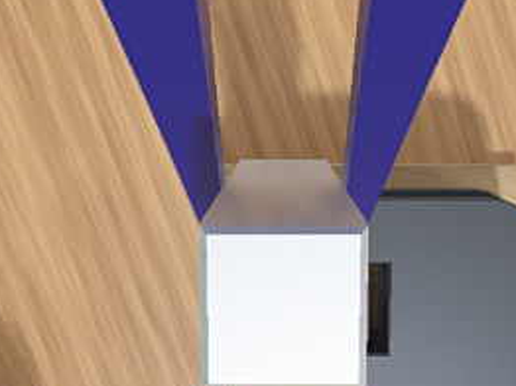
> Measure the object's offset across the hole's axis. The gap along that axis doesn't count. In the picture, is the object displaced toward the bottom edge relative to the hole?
No
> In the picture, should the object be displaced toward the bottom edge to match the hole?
Yes
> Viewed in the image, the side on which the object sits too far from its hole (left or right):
Left
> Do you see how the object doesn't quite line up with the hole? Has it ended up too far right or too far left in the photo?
It's ended up too far left.
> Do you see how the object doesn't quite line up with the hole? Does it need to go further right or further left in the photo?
It needs to go further right.
